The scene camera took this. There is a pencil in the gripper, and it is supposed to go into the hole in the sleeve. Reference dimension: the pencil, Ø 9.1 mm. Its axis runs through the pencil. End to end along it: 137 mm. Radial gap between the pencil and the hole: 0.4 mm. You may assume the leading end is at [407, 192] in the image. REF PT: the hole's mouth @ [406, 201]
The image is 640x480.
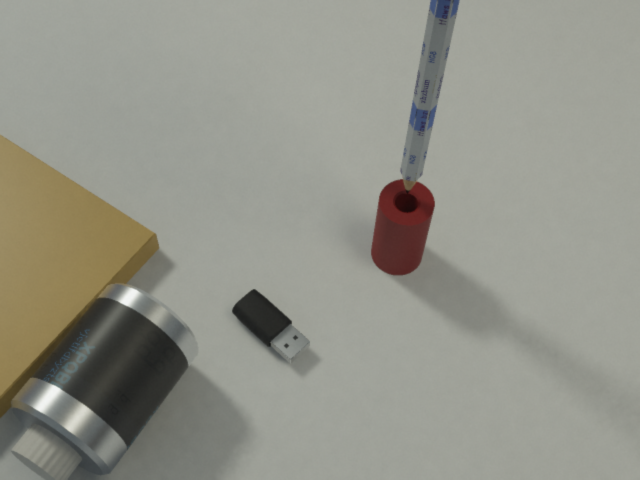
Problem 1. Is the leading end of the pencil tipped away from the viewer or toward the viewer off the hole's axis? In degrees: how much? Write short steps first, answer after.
If it were straight, the pencil would be seen about 36° from end-on
It's seen about 36° from end-on
Its tail end leans 36 - 36 = 0°
So: 0 deg

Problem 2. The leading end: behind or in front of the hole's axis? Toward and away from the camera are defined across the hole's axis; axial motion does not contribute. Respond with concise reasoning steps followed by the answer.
Leading end at [407, 192], hole at [406, 201]
Gap along the axis ≈ 1.5 mm
Pushed straight in, it lands at [406, 194]
Its miss has a component of 7.1 px away from the viewer
Scale that way ≈ 1.95 px/mm
Offset = 7.1 / 1.95 = 3.6 mm
So: Behind

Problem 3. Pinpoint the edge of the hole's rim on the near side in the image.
[404, 211]

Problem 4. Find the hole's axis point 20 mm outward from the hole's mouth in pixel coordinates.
[412, 173]

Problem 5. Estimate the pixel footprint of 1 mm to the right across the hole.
2.4

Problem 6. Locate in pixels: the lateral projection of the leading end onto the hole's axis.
[407, 199]

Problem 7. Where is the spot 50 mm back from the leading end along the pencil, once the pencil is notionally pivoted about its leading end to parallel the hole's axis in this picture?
[422, 115]
